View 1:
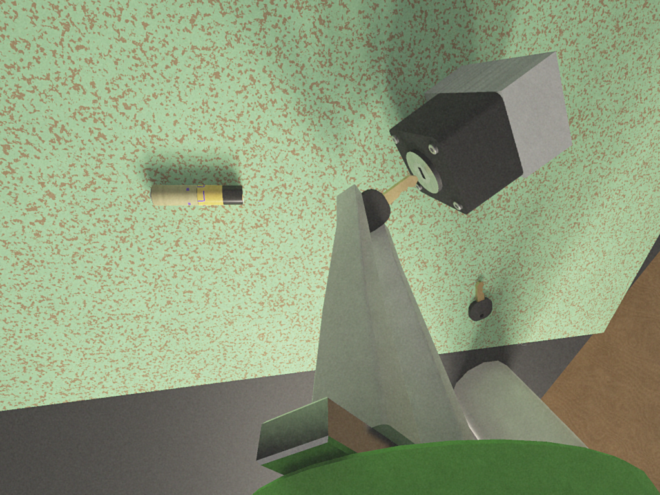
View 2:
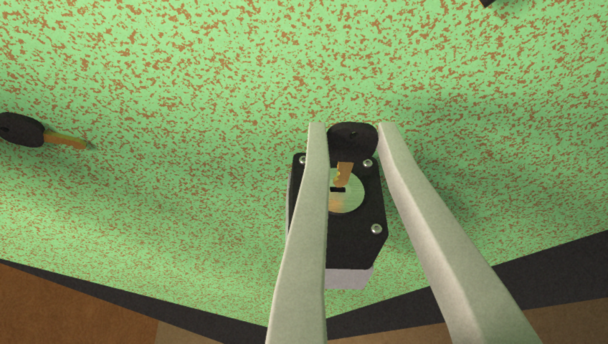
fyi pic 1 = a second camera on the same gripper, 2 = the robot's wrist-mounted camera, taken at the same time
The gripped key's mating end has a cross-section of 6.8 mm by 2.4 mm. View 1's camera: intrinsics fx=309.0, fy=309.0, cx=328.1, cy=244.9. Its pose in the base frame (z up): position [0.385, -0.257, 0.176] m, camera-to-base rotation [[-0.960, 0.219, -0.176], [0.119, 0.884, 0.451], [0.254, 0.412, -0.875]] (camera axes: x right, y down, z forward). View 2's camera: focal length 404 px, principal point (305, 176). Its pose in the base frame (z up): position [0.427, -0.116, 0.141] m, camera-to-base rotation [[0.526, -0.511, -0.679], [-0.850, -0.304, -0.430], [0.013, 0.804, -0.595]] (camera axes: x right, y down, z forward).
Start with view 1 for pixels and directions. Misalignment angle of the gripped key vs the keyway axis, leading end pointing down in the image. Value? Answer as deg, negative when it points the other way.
0
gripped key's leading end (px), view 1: (416, 177)
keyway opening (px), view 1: (421, 173)
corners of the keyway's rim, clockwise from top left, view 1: (417, 166), (420, 167), (426, 179), (423, 178)
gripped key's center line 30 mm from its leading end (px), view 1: (368, 211)
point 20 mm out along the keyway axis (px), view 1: (389, 196)
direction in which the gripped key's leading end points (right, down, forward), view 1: [0.81, -0.59, -0.04]
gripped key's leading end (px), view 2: (338, 185)
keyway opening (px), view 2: (337, 189)
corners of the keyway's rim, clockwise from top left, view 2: (329, 186), (345, 187), (345, 192), (330, 191)
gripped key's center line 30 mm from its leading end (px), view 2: (350, 142)
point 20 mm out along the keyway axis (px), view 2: (345, 163)
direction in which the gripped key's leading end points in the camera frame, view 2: [-0.10, 0.59, 0.80]
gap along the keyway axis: 4 mm
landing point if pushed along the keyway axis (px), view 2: (337, 189)
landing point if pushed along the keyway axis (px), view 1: (421, 173)
